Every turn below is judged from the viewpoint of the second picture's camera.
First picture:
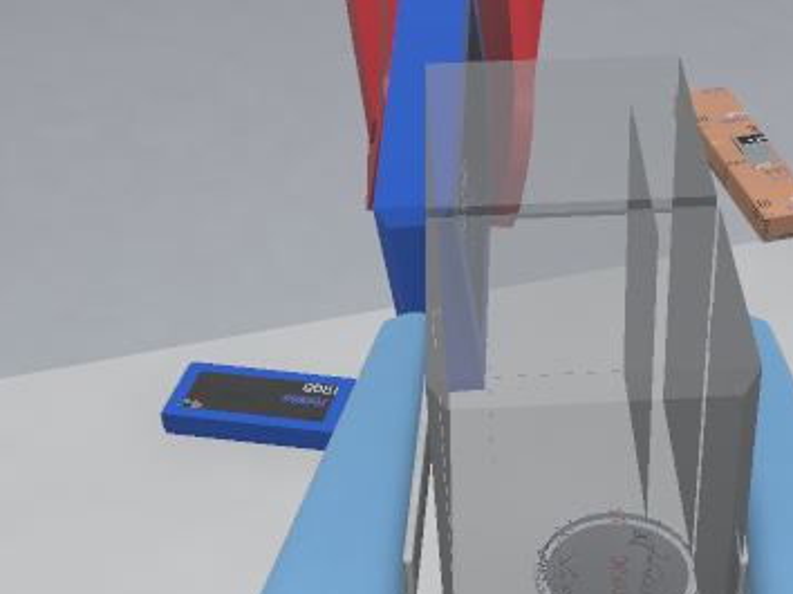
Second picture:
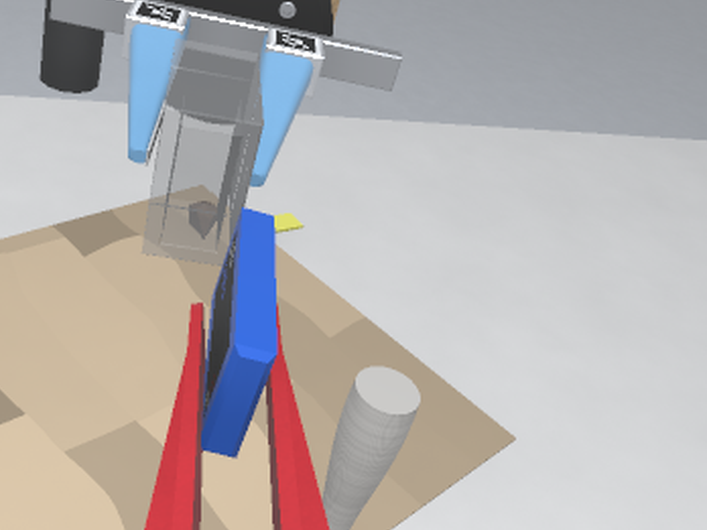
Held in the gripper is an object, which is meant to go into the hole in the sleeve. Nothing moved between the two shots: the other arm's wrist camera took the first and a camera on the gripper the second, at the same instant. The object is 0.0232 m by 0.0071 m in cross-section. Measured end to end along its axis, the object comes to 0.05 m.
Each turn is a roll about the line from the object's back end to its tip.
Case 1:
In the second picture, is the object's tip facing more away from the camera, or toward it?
Away

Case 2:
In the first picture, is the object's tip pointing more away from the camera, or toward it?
Toward

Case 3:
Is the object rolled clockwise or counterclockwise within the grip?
Clockwise
